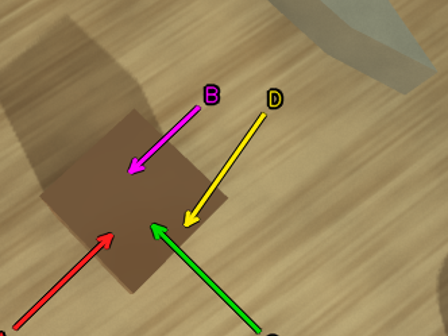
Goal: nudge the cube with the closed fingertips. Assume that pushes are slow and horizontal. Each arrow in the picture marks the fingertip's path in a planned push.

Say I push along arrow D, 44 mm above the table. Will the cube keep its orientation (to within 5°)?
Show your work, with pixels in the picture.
The push goes from [263, 114] to [186, 224].
In the picture, it goes mostly down.
The center of mass is at [131, 209]. Projected to the push's height, it's at [133, 199].
The push's line passes right of the center of mass.
Pushing down, right of the center of mass, turns it clockwise.
Answer: No
